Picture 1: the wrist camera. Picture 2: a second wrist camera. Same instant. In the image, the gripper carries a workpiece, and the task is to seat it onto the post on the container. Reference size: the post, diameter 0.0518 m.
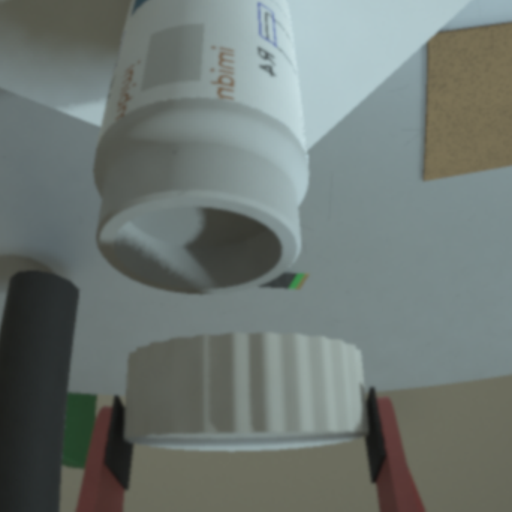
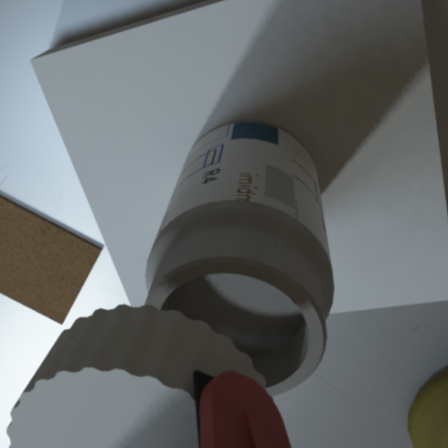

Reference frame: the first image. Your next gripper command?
Tilt the workpiece's rear end 4° toward the camera, pivoting on its leading end. Shift the workpiece 11.6 mm left and 11.5 mm toward the camera. Then push it straight on.
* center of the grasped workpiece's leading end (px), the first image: [244, 364]
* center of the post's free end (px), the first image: [197, 253]
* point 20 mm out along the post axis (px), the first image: [195, 328]
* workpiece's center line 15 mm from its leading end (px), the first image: [246, 423]
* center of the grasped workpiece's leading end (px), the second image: [155, 402]
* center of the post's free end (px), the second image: [231, 335]
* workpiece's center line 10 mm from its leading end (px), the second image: [144, 436]
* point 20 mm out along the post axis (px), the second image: [224, 392]
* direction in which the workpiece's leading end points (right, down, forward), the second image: [0.25, -0.38, 0.89]
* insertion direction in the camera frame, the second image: [0.19, -0.43, 0.88]
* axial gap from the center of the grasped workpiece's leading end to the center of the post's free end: 25.2 mm
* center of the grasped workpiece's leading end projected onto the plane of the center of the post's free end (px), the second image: [174, 330]
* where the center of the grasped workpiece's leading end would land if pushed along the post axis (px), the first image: [242, 274]
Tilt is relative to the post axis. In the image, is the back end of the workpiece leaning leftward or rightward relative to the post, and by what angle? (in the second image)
Leftward, 4°
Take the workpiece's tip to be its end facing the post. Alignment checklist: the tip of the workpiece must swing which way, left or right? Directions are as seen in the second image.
left
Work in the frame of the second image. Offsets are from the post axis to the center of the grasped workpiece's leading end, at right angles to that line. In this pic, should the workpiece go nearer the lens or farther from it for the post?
Nearer
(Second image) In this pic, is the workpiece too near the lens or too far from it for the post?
Too far
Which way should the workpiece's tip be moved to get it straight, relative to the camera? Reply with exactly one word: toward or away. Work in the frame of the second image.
toward
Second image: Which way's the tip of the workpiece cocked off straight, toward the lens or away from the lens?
Away
